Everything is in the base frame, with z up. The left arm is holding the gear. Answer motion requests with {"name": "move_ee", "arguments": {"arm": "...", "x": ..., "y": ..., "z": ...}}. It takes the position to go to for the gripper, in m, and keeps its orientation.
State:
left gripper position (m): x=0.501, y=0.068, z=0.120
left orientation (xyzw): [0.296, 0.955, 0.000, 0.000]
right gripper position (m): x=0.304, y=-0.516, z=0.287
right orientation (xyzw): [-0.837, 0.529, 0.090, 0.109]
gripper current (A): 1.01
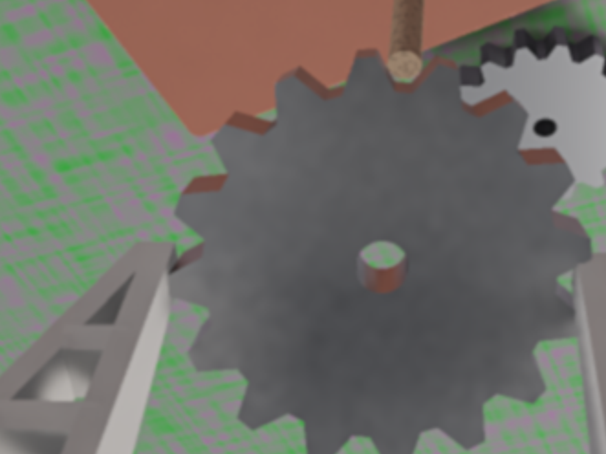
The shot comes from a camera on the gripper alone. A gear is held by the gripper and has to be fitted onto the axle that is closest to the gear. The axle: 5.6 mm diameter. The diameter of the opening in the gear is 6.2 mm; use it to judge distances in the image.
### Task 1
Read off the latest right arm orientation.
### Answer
[-0.837, 0.529, 0.090, 0.109]
